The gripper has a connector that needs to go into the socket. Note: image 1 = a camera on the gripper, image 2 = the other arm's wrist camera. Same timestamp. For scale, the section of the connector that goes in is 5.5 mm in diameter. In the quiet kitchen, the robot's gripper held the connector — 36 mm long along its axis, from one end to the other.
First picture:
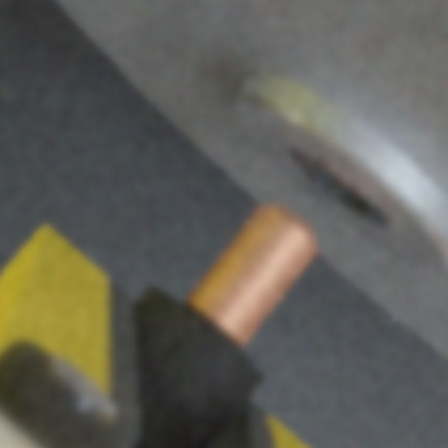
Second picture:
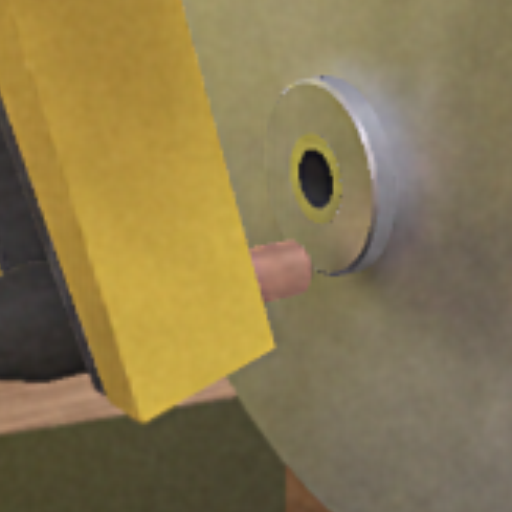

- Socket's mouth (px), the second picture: (315, 178)
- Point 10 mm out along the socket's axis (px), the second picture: (229, 194)
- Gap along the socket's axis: 2.3 mm
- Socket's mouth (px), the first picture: (338, 186)
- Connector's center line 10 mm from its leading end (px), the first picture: (214, 322)
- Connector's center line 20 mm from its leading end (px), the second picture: (123, 304)
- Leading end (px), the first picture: (295, 219)
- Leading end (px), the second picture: (301, 265)
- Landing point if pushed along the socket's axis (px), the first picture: (314, 196)
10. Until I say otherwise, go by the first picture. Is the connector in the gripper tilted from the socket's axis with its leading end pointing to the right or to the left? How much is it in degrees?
0°
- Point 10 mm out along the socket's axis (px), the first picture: (253, 293)
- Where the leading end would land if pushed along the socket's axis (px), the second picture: (320, 261)
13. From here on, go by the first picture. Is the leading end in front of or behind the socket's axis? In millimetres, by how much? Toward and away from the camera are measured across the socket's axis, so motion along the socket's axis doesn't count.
Behind, 8.4 mm
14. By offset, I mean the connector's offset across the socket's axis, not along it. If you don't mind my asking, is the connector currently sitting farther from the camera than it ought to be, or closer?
farther
